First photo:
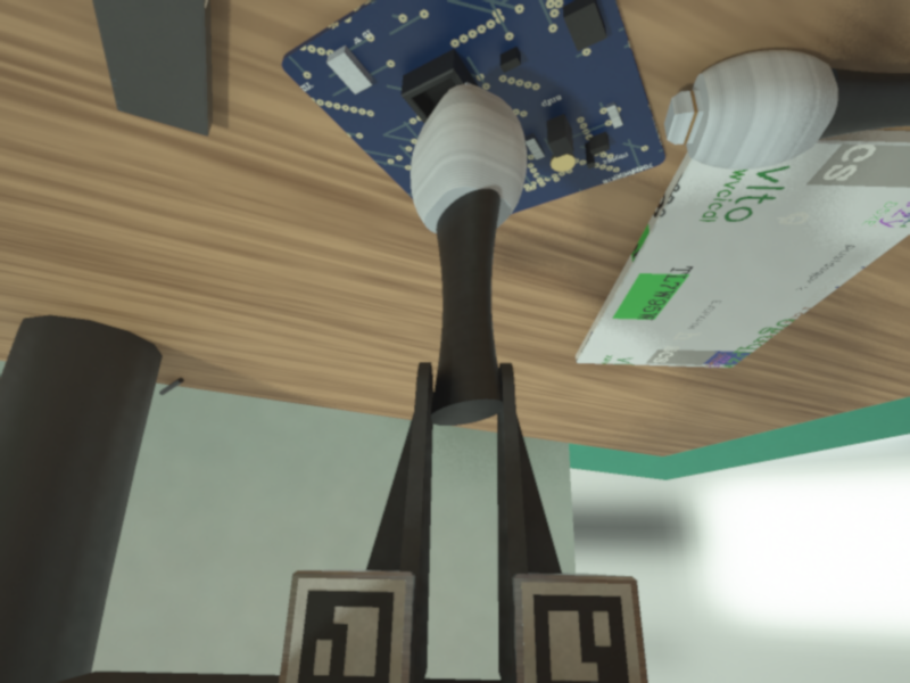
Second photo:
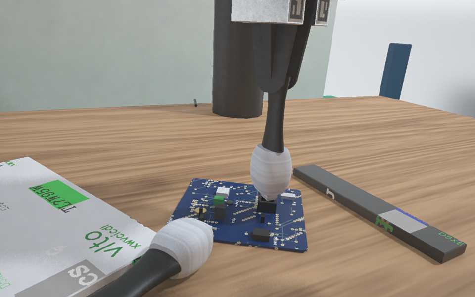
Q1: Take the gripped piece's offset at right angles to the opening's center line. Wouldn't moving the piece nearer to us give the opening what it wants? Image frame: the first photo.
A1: No
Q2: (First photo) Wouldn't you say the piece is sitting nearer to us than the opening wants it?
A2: Yes
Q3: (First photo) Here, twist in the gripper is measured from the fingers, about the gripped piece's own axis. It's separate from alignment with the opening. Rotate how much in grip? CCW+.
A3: +30°
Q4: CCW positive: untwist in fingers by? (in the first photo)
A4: +30°
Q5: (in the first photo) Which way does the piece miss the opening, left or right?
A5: right
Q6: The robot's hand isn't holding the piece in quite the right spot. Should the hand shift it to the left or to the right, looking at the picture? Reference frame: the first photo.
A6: It should shift it to the left.
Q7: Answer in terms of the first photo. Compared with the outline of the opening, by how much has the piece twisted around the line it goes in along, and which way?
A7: Anticlockwise, 29°.
